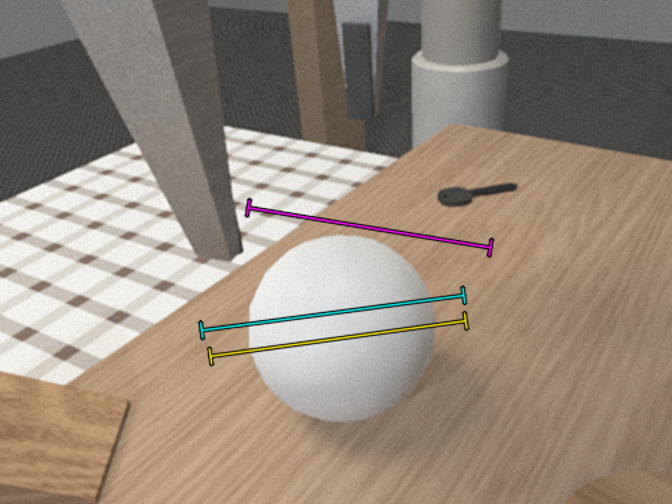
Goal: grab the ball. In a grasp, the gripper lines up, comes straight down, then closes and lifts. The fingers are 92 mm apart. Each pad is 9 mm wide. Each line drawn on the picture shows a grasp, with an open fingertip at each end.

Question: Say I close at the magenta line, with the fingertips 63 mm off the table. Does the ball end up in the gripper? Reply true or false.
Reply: false
